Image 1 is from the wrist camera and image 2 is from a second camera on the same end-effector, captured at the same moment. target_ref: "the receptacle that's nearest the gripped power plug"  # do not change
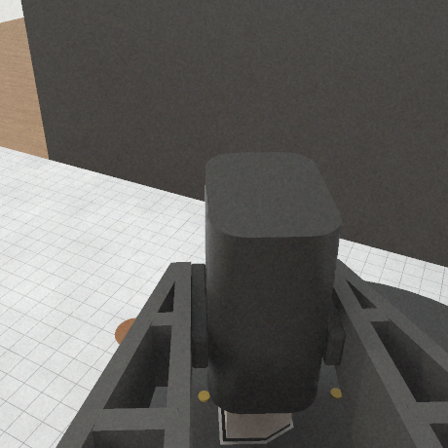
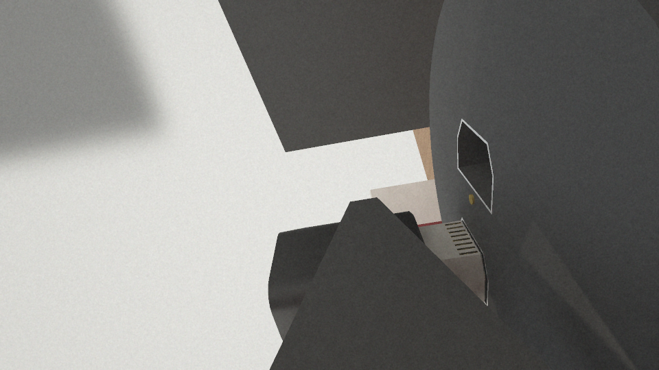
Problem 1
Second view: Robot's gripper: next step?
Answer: It's lined up and straight, so guide it straight in.
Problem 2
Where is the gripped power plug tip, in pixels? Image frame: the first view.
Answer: [254, 395]
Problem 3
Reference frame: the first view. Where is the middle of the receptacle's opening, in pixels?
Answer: [252, 396]
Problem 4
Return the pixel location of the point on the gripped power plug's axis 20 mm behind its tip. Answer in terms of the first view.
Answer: [259, 308]
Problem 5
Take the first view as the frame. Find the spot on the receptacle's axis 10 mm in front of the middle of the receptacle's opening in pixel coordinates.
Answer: [255, 355]
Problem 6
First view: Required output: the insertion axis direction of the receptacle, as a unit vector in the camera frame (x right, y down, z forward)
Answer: [0.01, 0.87, 0.49]
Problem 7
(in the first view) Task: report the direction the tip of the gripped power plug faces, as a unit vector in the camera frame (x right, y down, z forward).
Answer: [0.01, 0.87, 0.49]
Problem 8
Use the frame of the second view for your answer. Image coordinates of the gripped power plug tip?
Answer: [471, 255]
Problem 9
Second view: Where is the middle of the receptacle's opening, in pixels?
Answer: [471, 256]
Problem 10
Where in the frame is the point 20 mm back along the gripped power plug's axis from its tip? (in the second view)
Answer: [377, 269]
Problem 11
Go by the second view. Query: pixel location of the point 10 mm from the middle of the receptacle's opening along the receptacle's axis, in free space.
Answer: [424, 263]
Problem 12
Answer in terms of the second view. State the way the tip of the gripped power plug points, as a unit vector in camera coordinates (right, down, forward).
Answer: [0.98, -0.16, -0.07]
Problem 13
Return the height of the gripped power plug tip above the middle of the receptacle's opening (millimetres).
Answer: 0.2
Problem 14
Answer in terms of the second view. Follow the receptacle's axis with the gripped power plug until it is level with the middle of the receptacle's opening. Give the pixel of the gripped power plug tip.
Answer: [471, 255]
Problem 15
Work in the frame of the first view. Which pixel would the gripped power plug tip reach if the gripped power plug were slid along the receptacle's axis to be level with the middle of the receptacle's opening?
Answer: [254, 396]
